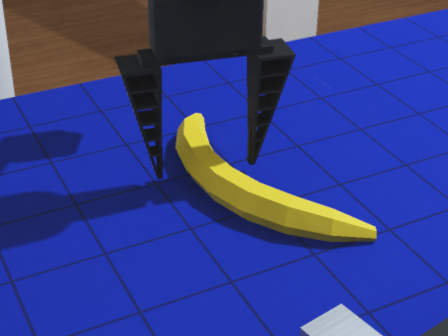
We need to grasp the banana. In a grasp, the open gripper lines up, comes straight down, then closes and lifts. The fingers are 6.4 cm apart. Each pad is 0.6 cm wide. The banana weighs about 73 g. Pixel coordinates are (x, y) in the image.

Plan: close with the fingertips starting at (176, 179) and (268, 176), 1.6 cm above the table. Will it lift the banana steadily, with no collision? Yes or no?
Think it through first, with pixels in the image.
Way in: clear.
The fingers overlap it by 0.8 cm from their tips.
They meet a corner or a slope.
That's too steep for friction to hold.
Answer: No
